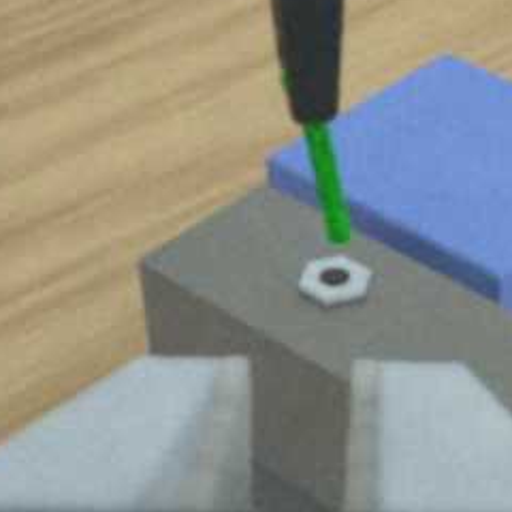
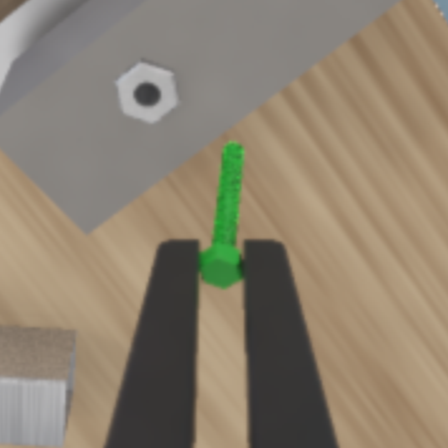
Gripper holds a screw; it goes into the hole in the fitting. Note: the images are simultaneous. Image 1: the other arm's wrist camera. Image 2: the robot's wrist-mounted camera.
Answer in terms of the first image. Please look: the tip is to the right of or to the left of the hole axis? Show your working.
Tip at [340, 238], hole at [334, 276]
Gap along the axis ≈ 14.8 mm
Pushed straight in, it lands at [343, 339]
Its miss has a component of 7.2 px right
Scale that way ≈ 8.08 px/mm
Offset = 7.2 / 8.08 = 0.9 mm
Final answer: Right
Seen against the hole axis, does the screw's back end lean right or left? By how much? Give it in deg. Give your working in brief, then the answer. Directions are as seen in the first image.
Tip at [340, 238]
10 mm back along its center line: [323, 162]
If it were straight, that would be at [338, 164]
The difference has a component of 14.7 px left
At about 9.06 px/mm, that's 14.7 / 9.06 = 1.6 mm
Its back end leans asin(1.6 / 10) = 9° that way, so its tip points right
Final answer: Left, 9°
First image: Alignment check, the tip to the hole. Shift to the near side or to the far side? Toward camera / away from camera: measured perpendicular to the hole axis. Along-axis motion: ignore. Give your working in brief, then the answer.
The first image: tip at [340, 238], hole at [334, 276]
The second image: tip at [233, 150], hole at [147, 94]
Let g be the gap along the axis, d the offset away from the first image's camera, and s the offset to the right in the first image
s ≈ 0.9 mm
In the first image it looks 4.3 mm out along the axis: 0.8 g + 0.6 d = 4.3
In the second image it looks 12.4 mm across the axis (right is positive): -1.0 d - 0.03 s = 12.4
Solving: g = 14.7 mm, d = -12.4 mm
Final answer: Far side
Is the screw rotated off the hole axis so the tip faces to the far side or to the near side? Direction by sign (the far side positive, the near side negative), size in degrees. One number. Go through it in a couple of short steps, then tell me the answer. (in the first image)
If it were straight, the screw would be seen about 54° from end-on
It's seen about 58° from end-on
Its back end leans 58 - 54 = 4° to the far side, so its tip points to the near side
Final answer: -4
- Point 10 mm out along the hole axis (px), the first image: [332, 211]
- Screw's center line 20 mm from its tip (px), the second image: [221, 262]
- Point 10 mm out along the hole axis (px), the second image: [142, 128]
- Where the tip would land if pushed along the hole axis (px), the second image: [232, 98]
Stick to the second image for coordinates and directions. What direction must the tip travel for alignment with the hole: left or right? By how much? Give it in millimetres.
Left, 12.5 mm
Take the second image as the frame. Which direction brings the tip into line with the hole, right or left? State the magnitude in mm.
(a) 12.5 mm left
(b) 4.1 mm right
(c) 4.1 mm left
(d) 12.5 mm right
a
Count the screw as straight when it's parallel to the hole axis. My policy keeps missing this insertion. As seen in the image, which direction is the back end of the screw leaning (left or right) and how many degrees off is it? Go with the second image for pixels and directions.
Left, 4 degrees
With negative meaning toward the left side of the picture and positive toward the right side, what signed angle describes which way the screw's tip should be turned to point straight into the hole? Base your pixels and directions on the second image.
-4°
